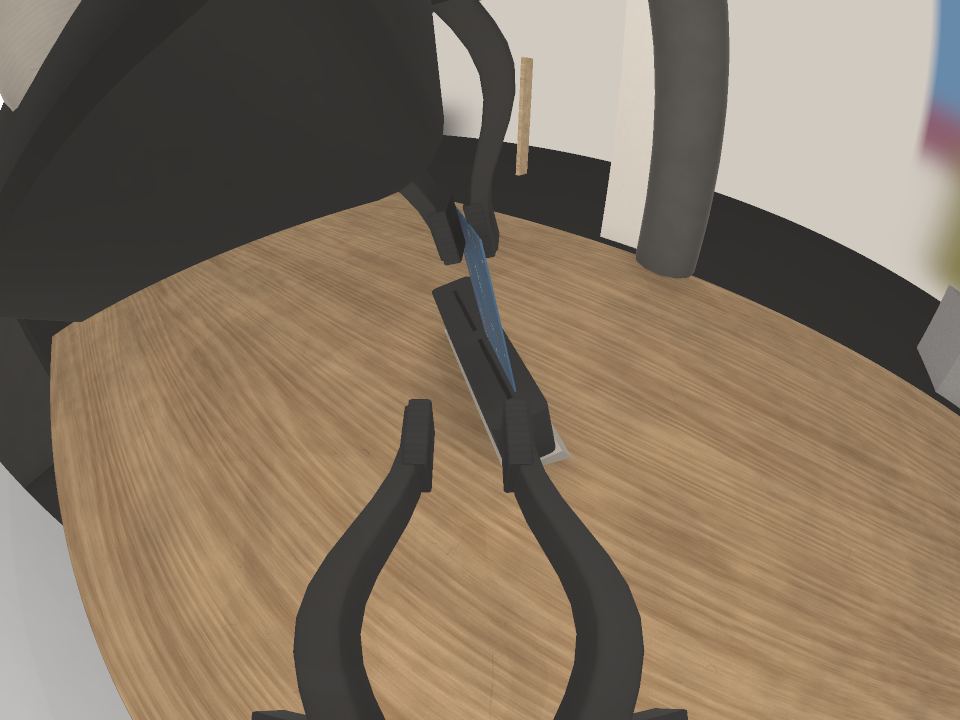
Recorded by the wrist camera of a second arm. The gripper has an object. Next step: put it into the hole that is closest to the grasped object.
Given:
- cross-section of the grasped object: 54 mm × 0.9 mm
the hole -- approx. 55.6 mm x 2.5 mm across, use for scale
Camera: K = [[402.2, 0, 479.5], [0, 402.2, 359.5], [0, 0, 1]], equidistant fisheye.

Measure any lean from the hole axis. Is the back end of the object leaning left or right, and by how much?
Right, 2°

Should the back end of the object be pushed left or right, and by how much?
Left, 2°

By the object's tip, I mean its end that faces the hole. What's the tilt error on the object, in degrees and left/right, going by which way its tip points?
2° left

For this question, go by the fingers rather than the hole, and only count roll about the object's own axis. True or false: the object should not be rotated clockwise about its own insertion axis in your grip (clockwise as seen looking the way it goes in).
False

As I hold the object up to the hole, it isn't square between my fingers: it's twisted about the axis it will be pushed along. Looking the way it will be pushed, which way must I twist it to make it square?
Clockwise

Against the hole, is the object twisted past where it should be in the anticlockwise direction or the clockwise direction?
clockwise

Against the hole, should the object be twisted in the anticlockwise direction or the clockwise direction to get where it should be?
anticlockwise

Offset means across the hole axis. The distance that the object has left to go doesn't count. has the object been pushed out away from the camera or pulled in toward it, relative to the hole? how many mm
pulled in toward the camera, 7 mm

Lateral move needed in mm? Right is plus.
-4 mm

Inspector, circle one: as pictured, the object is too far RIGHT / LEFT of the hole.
Right

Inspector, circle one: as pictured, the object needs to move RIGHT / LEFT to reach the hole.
Left
